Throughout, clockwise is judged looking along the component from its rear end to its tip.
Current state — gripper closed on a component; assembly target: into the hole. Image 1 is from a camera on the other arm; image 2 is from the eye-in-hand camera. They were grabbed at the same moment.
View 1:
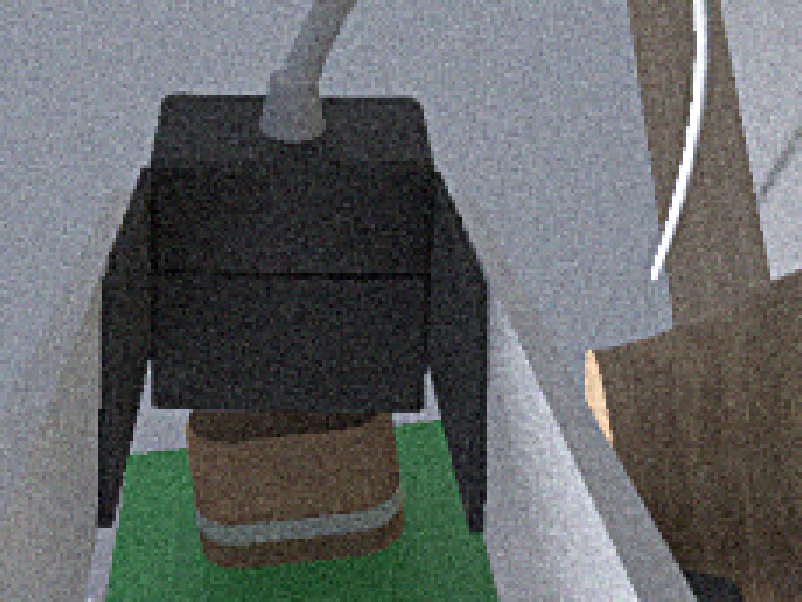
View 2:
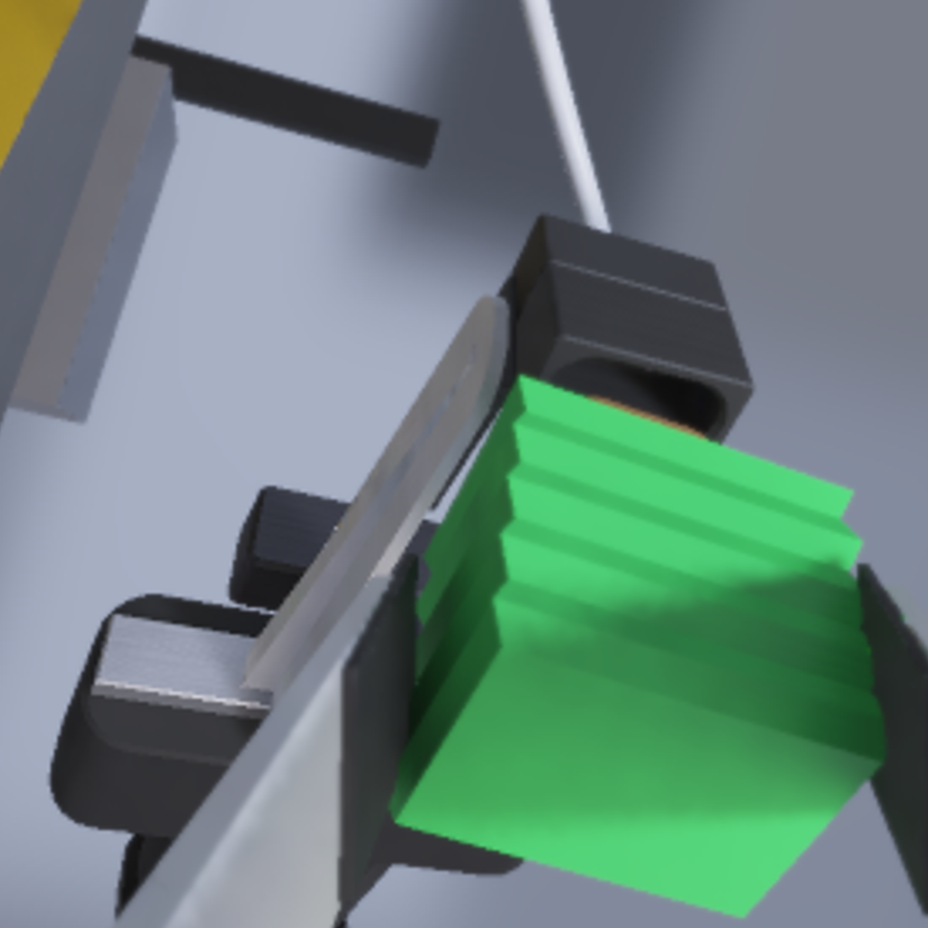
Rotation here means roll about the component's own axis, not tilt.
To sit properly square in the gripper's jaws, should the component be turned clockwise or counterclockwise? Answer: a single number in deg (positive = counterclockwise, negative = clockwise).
23

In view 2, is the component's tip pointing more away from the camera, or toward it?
away
